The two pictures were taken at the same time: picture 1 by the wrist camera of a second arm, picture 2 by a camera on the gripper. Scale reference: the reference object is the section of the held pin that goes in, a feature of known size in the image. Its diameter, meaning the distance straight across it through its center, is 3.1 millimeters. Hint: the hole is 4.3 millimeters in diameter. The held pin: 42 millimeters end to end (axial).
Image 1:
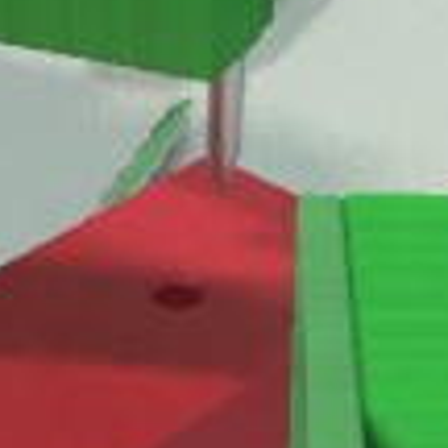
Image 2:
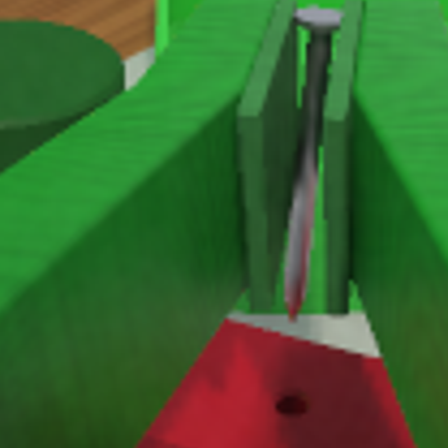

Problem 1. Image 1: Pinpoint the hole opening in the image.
(176, 290)

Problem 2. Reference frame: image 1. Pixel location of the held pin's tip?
(221, 192)

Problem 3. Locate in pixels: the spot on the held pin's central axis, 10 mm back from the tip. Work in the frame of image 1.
(226, 93)

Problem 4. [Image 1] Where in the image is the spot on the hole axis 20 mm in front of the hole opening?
(178, 87)

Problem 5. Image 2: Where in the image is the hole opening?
(291, 402)

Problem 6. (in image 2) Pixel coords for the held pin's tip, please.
(292, 321)

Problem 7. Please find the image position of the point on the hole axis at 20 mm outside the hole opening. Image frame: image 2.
(289, 282)

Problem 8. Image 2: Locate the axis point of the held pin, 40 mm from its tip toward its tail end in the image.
(320, 34)

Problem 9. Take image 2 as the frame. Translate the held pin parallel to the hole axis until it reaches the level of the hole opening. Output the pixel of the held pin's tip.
(293, 383)

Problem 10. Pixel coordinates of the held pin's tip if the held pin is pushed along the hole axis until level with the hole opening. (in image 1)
(219, 301)

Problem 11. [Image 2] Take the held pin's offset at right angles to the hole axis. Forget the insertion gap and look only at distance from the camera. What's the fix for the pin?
Move it toward the camera.

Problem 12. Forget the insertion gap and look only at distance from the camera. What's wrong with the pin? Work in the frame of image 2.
Too far from the camera.

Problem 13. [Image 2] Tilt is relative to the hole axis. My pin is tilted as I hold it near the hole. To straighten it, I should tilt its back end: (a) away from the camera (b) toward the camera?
b

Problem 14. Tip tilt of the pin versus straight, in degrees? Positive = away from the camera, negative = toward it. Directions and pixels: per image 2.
-3°

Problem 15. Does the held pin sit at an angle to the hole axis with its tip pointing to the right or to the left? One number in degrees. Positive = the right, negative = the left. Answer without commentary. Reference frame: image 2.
-5

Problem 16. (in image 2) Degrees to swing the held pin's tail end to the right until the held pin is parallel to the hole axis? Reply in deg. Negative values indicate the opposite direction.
-5

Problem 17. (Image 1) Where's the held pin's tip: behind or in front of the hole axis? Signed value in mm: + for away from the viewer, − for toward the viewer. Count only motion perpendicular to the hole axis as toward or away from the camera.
-2

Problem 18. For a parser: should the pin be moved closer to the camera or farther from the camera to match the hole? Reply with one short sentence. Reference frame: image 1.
It should be moved farther from the camera.
